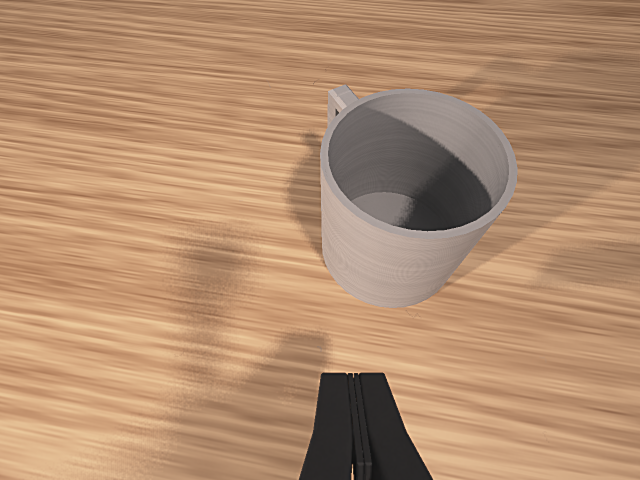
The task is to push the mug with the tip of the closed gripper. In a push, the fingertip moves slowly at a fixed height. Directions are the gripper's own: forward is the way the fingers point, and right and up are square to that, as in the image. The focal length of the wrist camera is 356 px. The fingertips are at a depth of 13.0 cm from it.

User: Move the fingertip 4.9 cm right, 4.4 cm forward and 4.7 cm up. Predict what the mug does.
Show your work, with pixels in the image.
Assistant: The push goes from (352, 388) to (455, 234).
In the image, it goes mostly up.
The center of mass is at (391, 207). Projected to the push's height, it's at (401, 171).
The push's line passes right of the center of mass.
Pushing up, right of the center of mass, turns it counterclockwise.
Answer: It slides, and turns counterclockwise by about 15° (seen from above).

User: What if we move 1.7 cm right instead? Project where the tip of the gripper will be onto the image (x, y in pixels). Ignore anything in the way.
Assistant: (400, 388)

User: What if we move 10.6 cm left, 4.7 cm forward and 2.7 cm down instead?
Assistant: (139, 372)
